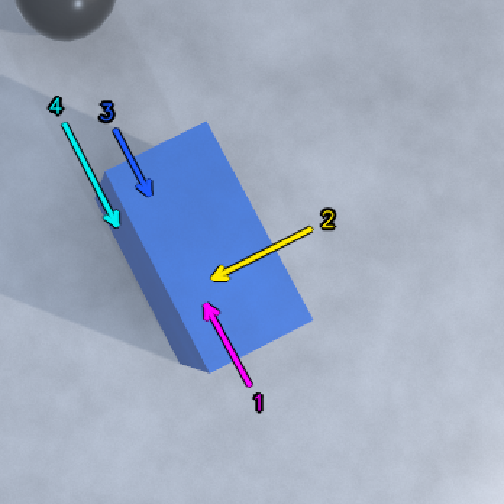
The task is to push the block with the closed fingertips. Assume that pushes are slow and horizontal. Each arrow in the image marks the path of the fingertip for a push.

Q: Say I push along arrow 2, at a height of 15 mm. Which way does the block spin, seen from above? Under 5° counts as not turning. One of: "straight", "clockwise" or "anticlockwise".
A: clockwise

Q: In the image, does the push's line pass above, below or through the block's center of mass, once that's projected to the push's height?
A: Below it

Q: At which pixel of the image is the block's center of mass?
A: (191, 252)
